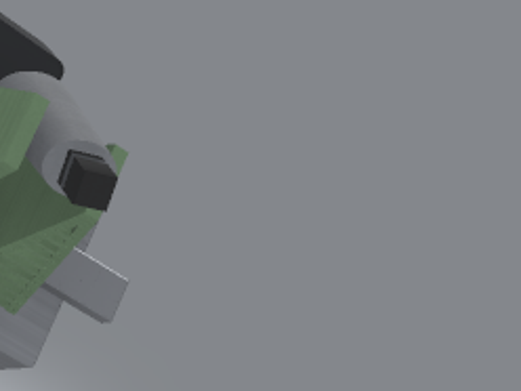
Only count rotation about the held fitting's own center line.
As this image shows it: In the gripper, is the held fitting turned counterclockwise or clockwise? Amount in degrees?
Counterclockwise, 17 degrees
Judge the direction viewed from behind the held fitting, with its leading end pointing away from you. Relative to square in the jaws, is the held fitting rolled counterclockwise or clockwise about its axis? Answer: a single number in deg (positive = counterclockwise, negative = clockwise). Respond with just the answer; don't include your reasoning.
-17
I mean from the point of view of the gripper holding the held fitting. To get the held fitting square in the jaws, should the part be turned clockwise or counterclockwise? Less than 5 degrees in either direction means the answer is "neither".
Counterclockwise
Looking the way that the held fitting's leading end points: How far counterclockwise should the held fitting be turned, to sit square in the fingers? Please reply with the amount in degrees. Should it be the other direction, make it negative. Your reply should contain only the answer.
17
